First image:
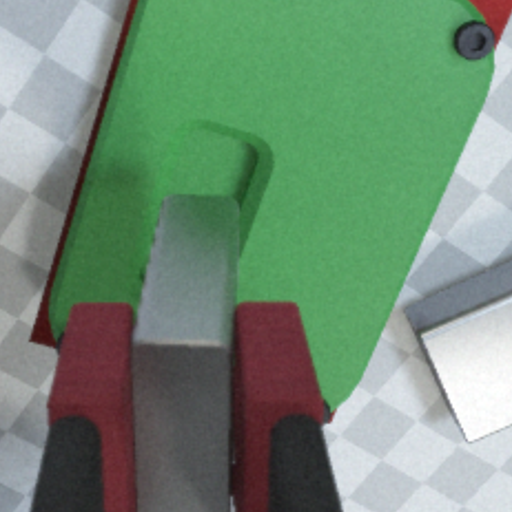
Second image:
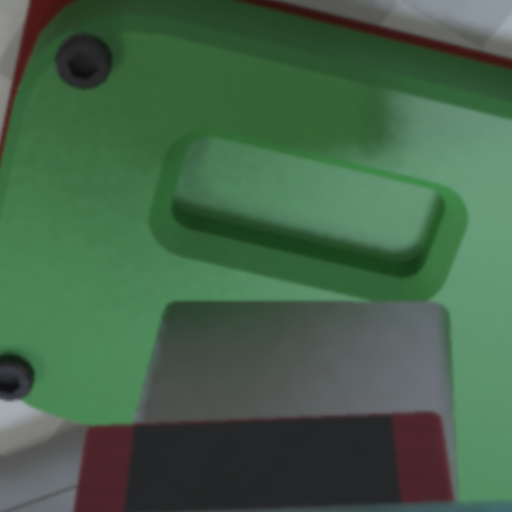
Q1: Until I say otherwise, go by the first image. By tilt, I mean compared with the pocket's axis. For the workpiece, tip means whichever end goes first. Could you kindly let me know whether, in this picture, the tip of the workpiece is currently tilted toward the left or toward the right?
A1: The tip is tilted toward the right.
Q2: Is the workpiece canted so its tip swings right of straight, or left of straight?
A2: Right
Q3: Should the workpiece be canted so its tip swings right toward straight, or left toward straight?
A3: Left
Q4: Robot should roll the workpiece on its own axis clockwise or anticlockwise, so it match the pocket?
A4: clockwise
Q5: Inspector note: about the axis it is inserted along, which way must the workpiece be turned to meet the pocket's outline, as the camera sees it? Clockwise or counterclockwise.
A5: clockwise
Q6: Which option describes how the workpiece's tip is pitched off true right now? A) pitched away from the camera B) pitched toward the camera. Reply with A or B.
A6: B
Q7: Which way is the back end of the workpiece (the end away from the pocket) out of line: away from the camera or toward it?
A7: Away from the camera
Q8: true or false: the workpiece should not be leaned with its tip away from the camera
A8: false
